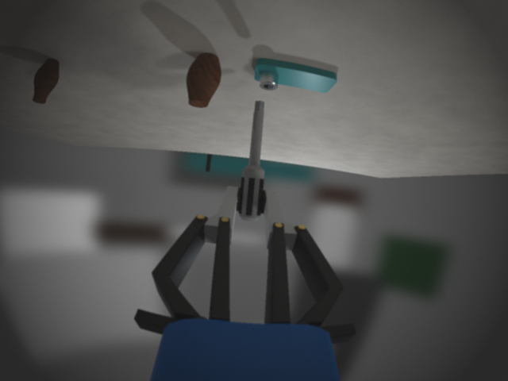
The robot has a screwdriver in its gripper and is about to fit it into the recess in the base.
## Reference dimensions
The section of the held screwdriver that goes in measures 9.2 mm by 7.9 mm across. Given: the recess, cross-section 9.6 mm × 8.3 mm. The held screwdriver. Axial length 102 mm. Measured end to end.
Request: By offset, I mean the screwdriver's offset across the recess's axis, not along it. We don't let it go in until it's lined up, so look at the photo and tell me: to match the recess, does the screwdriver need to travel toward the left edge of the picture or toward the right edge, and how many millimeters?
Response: Toward the right edge, 6 mm

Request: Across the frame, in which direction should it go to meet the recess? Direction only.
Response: right

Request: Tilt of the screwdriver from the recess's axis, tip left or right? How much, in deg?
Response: left, 1°

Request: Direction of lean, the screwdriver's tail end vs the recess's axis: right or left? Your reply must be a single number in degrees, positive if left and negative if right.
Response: -1

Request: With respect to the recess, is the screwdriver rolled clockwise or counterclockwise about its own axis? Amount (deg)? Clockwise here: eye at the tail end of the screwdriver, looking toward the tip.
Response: Hard to tell from this view: probably between 31° clockwise and 13° counterclockwise. I'd look again from closer, or from another side.

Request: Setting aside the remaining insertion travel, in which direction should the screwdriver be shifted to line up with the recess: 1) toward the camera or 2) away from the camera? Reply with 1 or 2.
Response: 1

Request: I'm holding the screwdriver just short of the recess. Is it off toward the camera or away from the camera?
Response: It's off away from the camera.

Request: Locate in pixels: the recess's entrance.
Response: [268, 86]

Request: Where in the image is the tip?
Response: [259, 102]

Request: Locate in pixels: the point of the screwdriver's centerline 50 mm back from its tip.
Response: [254, 157]

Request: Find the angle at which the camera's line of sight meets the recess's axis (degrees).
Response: 62°

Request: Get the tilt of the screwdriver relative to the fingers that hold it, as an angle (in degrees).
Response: 67°

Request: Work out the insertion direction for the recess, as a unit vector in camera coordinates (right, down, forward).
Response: [0.11, -0.99, -0.02]

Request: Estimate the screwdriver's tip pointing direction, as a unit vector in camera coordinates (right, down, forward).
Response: [0.09, -1.00, -0.04]

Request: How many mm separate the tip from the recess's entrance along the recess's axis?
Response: 15 mm

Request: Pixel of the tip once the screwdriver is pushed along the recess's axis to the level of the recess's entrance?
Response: [261, 87]

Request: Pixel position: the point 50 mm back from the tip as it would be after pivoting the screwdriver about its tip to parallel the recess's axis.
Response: [253, 157]
